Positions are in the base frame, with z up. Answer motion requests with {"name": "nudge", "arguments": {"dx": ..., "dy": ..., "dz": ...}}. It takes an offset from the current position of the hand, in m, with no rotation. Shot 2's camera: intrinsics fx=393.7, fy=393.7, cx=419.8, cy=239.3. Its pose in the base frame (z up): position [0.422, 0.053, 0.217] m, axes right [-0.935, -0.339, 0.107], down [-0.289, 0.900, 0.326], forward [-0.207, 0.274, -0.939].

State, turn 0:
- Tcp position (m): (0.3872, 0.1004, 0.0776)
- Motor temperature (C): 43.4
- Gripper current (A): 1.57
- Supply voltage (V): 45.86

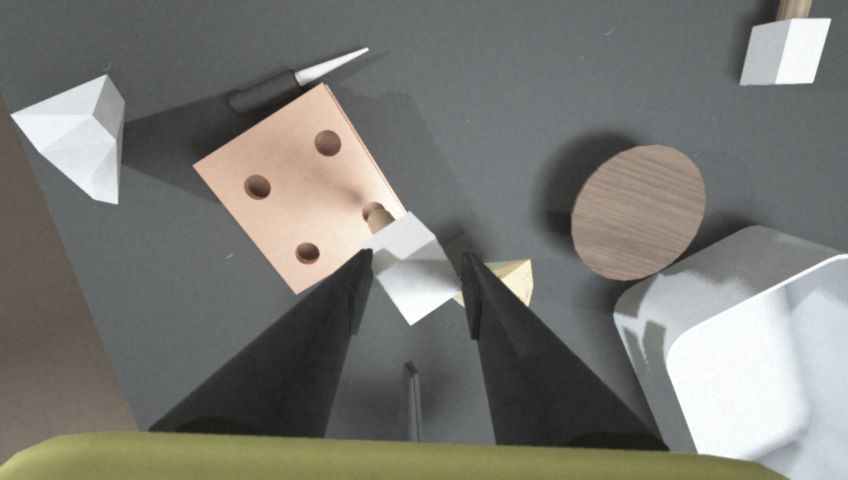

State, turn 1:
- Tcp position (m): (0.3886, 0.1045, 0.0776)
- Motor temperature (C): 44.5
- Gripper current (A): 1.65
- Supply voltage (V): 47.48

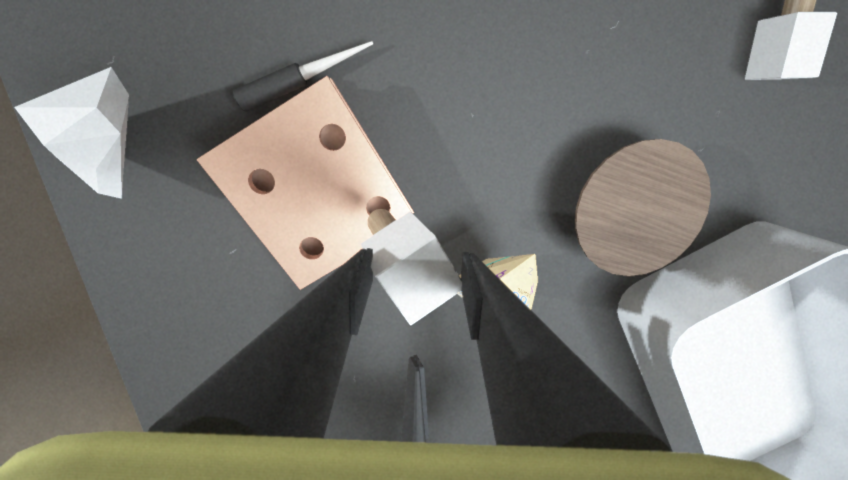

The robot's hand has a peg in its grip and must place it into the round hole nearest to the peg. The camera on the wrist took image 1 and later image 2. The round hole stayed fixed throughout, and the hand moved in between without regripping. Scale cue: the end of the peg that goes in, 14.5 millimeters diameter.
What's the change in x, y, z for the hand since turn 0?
(0.0014, 0.0041, 0.0000)
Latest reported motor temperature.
44.5 C
